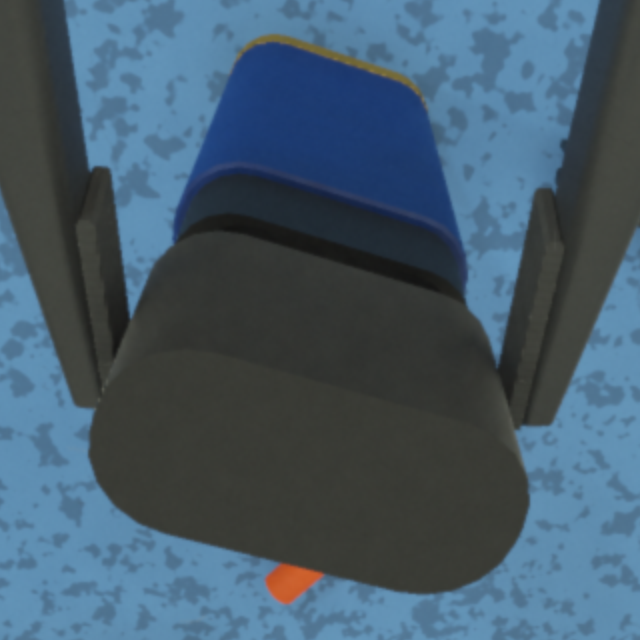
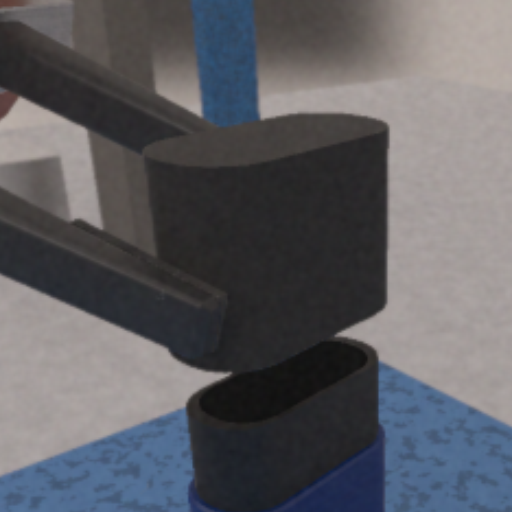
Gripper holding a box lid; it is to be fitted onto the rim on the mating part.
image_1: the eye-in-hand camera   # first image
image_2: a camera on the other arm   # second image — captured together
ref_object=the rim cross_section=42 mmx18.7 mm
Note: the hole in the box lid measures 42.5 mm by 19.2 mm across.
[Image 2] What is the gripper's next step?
It's lined up and straight, so slide it straight on.
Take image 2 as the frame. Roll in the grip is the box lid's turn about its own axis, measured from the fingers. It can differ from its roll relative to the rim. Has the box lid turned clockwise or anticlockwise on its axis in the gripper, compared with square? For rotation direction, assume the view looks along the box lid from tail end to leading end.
clockwise
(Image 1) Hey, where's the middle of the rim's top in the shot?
(319, 305)
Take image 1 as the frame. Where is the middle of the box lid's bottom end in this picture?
(318, 341)
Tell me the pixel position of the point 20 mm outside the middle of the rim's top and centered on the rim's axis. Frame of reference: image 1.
(316, 372)
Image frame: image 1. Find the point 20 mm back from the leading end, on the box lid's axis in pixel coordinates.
(315, 418)
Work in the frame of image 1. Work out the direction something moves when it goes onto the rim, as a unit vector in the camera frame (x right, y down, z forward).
[-0.01, -0.50, 0.86]
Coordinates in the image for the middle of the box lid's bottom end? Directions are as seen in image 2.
(284, 322)
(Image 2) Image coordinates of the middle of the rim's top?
(287, 377)
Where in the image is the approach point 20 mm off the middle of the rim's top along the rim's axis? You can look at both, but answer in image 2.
(282, 276)
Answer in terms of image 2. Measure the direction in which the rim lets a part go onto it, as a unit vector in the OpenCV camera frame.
[-0.02, 0.87, 0.49]
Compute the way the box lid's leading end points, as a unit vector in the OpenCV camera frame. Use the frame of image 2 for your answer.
[-0.02, 0.87, 0.49]
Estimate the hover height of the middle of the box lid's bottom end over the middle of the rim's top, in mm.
11.3
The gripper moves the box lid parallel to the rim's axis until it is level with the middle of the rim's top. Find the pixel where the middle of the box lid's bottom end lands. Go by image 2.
(287, 377)
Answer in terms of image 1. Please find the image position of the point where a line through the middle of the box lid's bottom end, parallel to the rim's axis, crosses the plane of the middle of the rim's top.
(319, 305)
